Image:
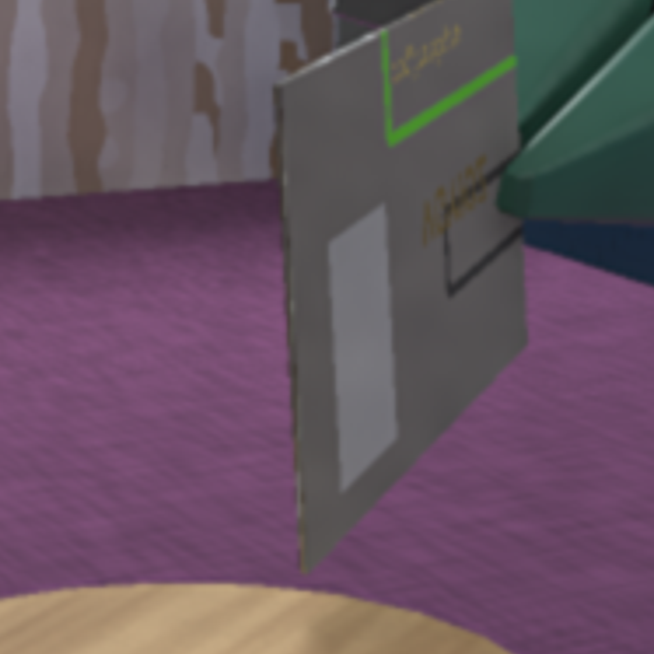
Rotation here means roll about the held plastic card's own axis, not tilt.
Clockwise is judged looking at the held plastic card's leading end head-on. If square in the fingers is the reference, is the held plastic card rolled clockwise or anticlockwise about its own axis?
Anticlockwise
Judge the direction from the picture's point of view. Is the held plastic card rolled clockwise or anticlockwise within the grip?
Anticlockwise
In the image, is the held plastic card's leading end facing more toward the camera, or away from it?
Toward
